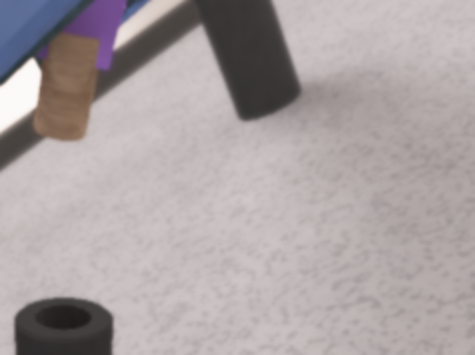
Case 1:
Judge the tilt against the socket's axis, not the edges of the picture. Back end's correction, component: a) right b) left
b
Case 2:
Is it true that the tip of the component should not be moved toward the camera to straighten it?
No
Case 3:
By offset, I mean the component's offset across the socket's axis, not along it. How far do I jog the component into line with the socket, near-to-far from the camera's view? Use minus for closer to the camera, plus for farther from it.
-4 mm
